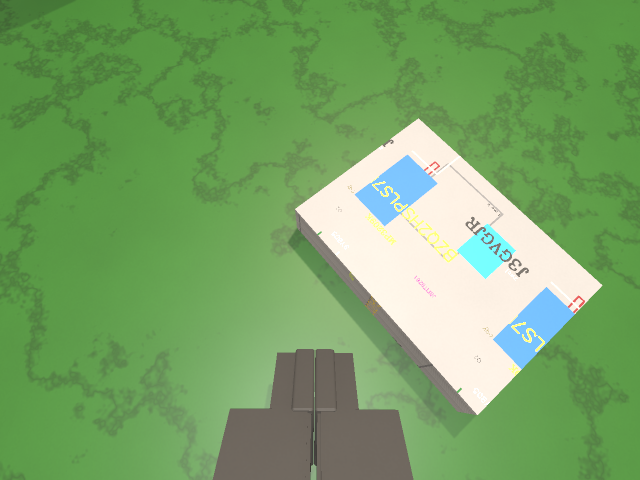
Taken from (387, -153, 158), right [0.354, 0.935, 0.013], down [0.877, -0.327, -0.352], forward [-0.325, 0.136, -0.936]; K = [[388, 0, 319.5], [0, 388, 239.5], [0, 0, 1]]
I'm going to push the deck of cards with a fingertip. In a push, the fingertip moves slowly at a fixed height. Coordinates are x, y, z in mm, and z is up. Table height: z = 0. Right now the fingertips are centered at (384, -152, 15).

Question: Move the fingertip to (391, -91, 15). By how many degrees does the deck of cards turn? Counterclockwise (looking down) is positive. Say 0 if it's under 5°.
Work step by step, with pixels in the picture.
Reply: The push goes from (314, 376) to (477, 332).
In the picture, it goes mostly right.
The center of mass is at (436, 254). Projected to the push's height, it's at (440, 250).
The push's line passes below the center of mass.
Pushing right, below the center of mass, turns it counterclockwise.
Answer: 30

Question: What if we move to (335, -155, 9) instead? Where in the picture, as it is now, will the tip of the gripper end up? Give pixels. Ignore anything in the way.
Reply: (264, 257)

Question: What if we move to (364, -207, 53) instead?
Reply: (81, 376)
